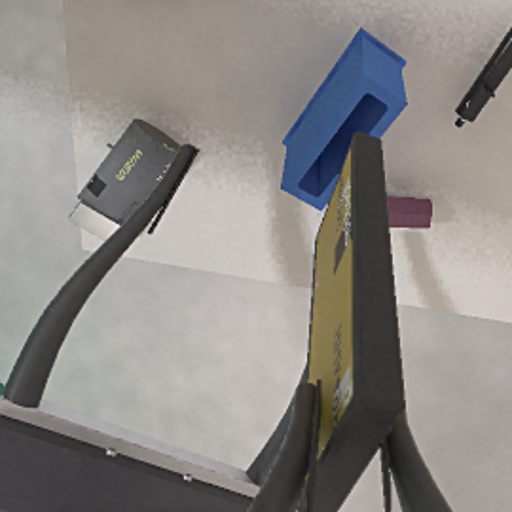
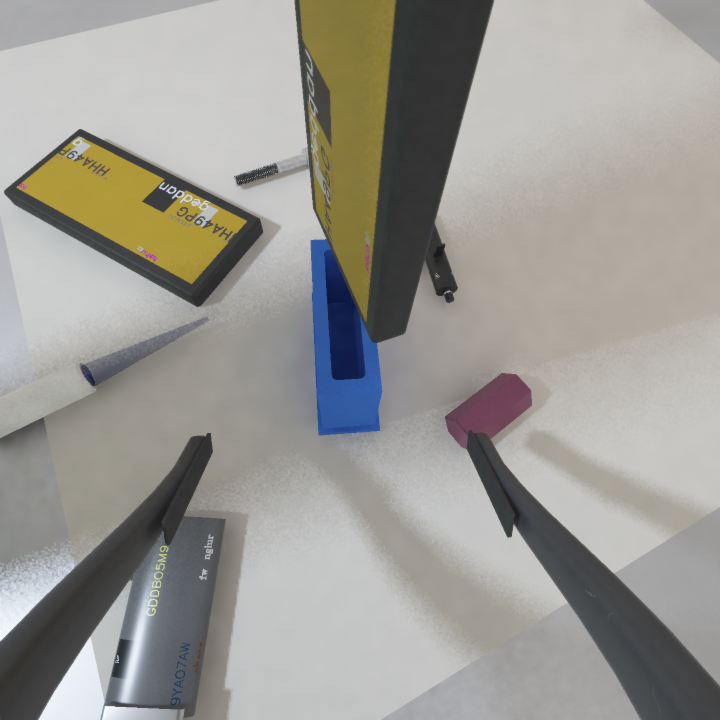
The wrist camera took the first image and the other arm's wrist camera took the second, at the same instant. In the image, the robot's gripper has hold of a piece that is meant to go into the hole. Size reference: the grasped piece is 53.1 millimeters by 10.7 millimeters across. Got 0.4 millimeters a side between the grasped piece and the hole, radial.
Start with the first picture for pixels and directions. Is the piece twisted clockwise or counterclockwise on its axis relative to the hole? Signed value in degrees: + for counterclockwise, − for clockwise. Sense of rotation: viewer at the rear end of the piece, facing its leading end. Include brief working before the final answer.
Across its leading end, its midline runs from (336, 188) to (356, 194)
Matched to the hole, that would run from (338, 186) to (354, 196)
So it's rolled about 16° counterclockwise
Answer: 16
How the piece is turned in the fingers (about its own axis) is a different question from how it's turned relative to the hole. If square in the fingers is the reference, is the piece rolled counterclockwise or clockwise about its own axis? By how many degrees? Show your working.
Across its leading end, its midline runs from (336, 188) to (356, 194)
Square in the fingers, that would run from (336, 191) to (356, 191)
So it's rolled about 18° clockwise
Answer: 18° clockwise
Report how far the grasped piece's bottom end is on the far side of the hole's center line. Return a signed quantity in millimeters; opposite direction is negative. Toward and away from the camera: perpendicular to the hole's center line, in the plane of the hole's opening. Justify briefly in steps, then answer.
The first picture: leading end at (346, 191), hole at (340, 148)
The second picture: leading end at (356, 267), hole at (343, 309)
Let g be the gap along the axis, d the offset away from the first picture's camera, and s the offset to the right in the first picture
s ≈ 2.5 mm
In the first picture it looks 16.4 mm out along the axis: 0.49 g + 0.87 d - 0.01 s = 16.4
In the second picture it looks 12.9 mm out along the axis: 0.5 g - 0.69 d + 0.53 s = 12.9
Solving: g = 27.7 mm, d = 3.3 mm
Answer: 3.3
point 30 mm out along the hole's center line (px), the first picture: (340, 187)
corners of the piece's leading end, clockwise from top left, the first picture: (357, 133), (378, 139), (336, 242), (318, 237)
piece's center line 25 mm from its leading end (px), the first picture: (346, 230)
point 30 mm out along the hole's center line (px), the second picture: (343, 260)
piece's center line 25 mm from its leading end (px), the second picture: (358, 210)
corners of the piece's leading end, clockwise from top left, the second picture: (317, 210), (340, 204), (400, 332), (375, 341)
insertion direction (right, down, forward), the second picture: [-0.03, 0.42, 0.91]
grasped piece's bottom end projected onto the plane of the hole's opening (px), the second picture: (354, 312)
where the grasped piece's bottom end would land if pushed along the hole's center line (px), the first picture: (346, 155)
